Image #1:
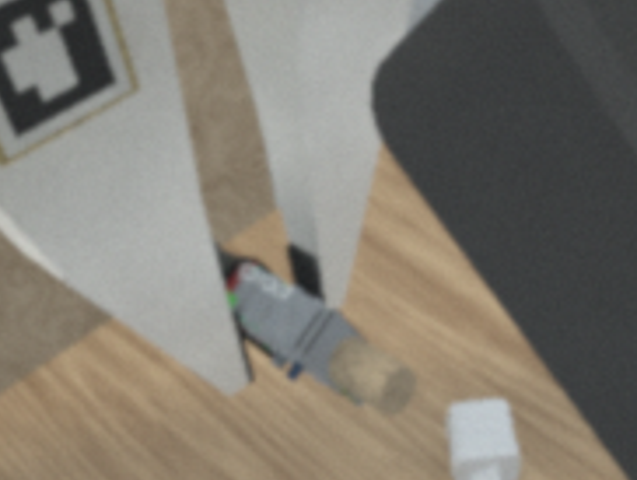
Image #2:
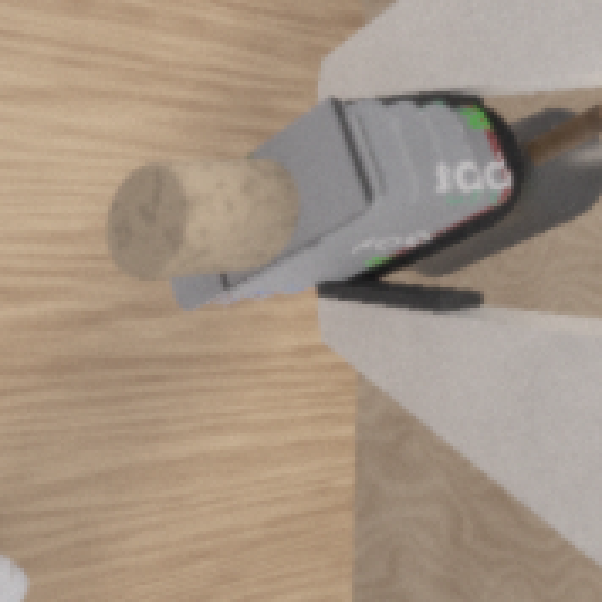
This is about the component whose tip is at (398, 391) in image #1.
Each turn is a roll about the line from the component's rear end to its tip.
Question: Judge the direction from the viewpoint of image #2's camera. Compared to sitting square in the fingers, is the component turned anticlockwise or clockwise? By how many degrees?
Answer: 24° anticlockwise

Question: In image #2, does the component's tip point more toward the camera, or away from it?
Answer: Toward
